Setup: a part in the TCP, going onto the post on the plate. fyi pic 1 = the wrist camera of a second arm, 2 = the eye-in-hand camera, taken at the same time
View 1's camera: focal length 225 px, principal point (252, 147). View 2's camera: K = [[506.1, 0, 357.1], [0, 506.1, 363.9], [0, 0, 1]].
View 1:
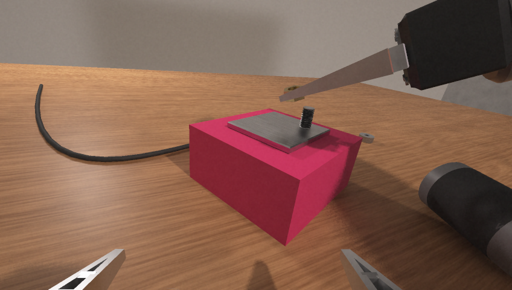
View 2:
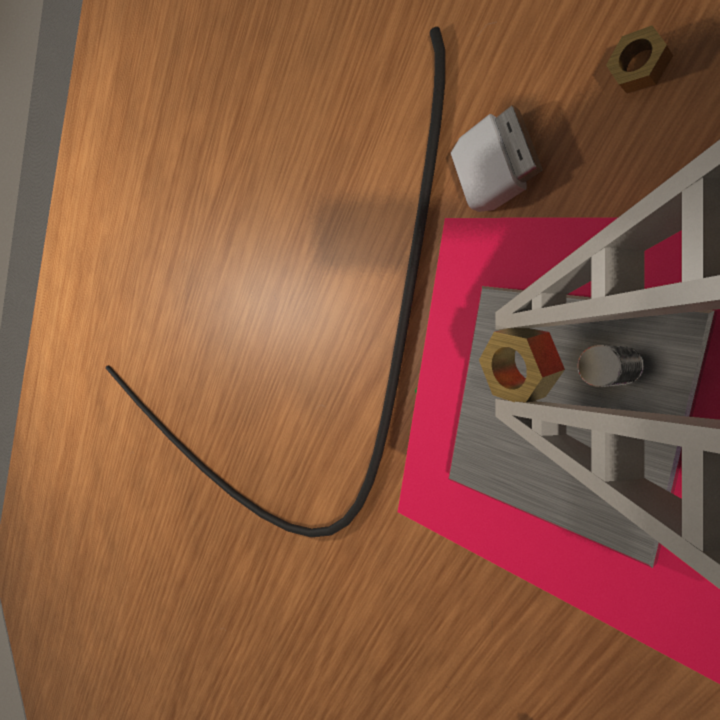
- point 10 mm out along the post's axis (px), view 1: (311, 95)
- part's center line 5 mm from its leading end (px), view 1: (294, 92)
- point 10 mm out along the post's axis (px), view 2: (581, 366)
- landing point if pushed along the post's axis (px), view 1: (293, 103)
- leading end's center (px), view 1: (294, 98)
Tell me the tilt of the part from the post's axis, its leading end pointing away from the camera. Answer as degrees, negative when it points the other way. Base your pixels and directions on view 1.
+8
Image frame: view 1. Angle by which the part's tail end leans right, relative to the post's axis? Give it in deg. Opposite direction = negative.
-16
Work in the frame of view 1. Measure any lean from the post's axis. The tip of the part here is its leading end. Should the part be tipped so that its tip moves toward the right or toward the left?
Its tip should move toward the left.
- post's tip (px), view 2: (598, 365)
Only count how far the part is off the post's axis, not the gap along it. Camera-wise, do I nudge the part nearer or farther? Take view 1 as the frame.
nearer
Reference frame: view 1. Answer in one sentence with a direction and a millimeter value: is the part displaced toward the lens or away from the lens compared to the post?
It is displaced 5.2 mm away from the lens.
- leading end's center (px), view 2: (532, 360)
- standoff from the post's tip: 4.7 mm
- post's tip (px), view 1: (309, 107)
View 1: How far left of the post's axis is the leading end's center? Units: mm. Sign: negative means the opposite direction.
+12.8
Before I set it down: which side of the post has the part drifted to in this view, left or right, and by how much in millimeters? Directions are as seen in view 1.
Left, 12.8 millimeters
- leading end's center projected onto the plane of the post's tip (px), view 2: (540, 360)
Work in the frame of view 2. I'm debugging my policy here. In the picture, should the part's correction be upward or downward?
Downward
